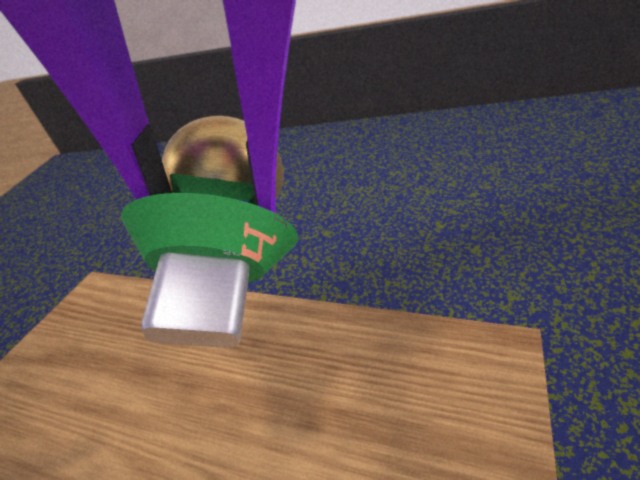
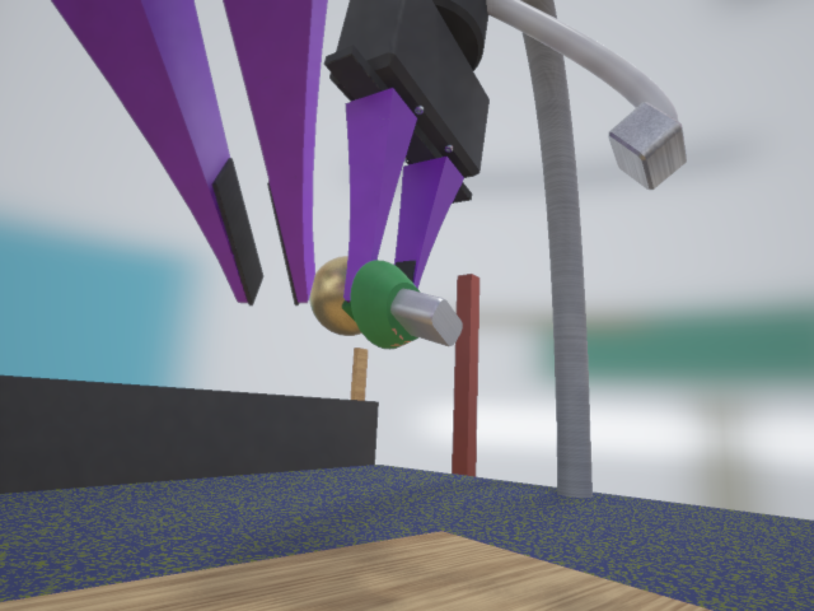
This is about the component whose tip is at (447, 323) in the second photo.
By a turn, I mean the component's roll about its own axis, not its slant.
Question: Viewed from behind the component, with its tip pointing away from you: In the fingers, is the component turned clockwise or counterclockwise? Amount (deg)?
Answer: Counterclockwise, 12°
